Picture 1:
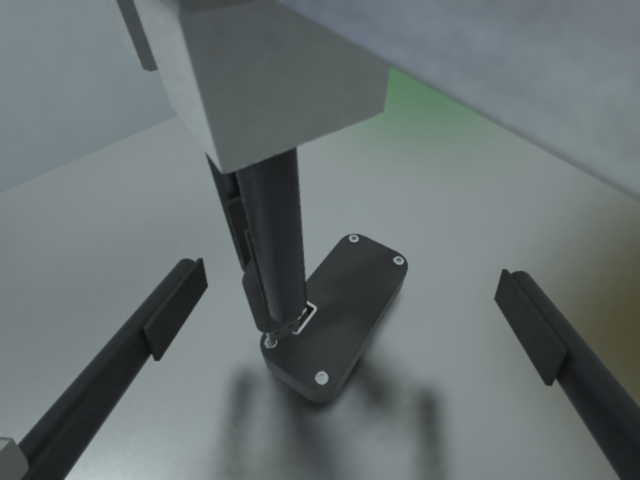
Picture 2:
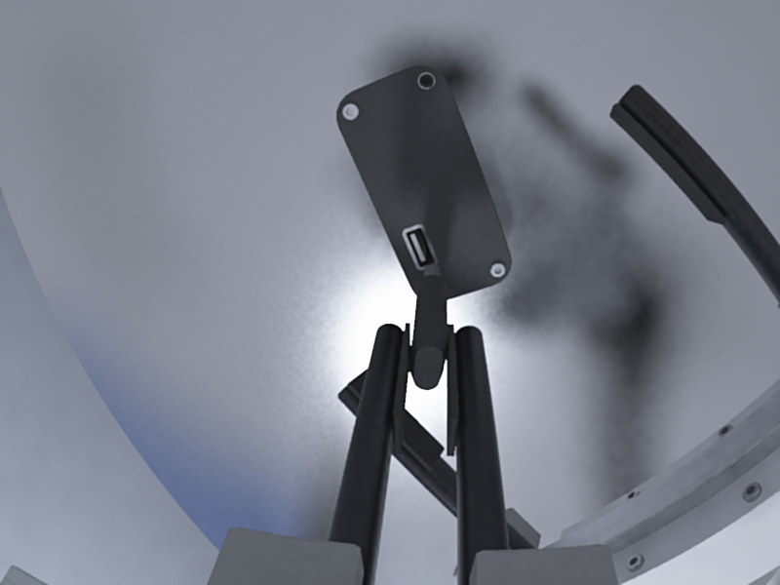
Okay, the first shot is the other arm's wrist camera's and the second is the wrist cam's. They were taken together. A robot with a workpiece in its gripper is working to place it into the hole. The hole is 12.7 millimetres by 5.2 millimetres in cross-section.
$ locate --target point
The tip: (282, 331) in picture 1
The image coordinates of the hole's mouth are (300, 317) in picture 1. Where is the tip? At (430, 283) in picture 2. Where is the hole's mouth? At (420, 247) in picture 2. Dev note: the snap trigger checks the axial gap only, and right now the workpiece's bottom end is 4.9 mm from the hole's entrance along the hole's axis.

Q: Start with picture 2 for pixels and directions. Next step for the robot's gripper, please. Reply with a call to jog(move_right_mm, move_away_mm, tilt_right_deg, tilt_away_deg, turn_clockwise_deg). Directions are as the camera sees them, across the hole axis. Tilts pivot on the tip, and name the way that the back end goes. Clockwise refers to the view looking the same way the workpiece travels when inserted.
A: jog(-3.9, -9.6, 0, 0, -26)
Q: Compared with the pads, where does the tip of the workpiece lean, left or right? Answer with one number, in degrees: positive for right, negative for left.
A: 0
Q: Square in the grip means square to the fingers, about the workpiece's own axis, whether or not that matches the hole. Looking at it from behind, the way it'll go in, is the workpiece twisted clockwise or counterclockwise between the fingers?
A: clockwise
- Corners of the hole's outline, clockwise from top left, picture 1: (304, 302), (314, 308), (296, 332), (285, 325)
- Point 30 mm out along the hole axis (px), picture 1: (296, 274)
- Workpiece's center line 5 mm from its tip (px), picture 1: (281, 325)
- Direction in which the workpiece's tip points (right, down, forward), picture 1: [0.00, 0.64, 0.77]
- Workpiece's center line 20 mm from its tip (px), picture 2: (429, 315)
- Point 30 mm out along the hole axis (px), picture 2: (416, 291)
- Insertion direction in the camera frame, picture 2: [0.09, -0.46, 0.88]
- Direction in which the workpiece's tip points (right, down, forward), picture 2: [0.09, -0.46, 0.88]
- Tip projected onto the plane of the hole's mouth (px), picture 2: (431, 276)
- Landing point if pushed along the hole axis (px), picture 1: (283, 336)
